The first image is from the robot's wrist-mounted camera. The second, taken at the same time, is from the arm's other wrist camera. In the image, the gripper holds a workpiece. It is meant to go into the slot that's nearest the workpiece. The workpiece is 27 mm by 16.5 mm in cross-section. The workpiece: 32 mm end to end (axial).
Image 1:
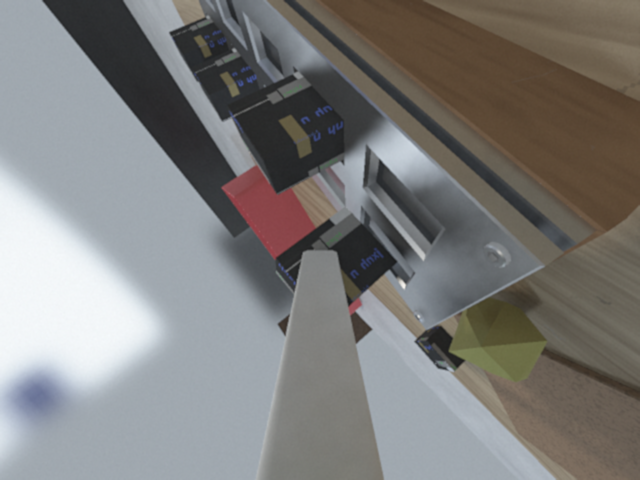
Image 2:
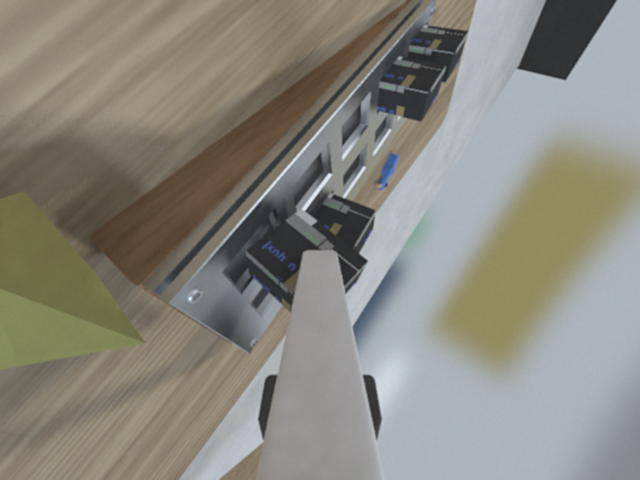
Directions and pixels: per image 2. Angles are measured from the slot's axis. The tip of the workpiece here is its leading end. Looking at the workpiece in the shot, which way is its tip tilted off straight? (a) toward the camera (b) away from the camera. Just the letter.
a
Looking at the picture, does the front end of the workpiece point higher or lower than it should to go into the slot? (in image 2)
higher
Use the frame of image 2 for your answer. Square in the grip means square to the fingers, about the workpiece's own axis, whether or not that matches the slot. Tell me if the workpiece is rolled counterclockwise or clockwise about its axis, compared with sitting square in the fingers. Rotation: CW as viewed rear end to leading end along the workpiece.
clockwise
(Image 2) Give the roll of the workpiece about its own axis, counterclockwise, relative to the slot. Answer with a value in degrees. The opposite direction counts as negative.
-10
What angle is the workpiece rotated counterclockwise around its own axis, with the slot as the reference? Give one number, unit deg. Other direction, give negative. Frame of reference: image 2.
-10
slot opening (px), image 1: (383, 248)
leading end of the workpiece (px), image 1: (364, 241)
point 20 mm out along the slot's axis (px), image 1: (337, 276)
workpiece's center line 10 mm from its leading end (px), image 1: (346, 257)
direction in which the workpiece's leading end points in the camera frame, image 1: [0.75, -0.57, 0.35]
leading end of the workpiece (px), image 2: (274, 240)
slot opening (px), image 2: (258, 251)
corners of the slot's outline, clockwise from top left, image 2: (274, 211), (283, 236), (242, 291), (225, 271)
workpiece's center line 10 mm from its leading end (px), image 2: (293, 257)
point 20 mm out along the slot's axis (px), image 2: (302, 274)
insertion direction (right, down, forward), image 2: [-0.86, -0.39, 0.34]
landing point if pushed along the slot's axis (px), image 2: (267, 237)
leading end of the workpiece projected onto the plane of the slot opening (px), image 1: (372, 236)
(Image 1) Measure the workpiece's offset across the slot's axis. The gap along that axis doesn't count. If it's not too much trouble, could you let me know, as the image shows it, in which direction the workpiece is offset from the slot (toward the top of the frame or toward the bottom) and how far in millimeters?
Toward the top of the frame, 5.7 mm
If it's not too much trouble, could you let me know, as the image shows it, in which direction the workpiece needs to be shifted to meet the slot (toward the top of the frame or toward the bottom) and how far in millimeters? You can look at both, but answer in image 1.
Toward the bottom of the frame, 5.7 mm
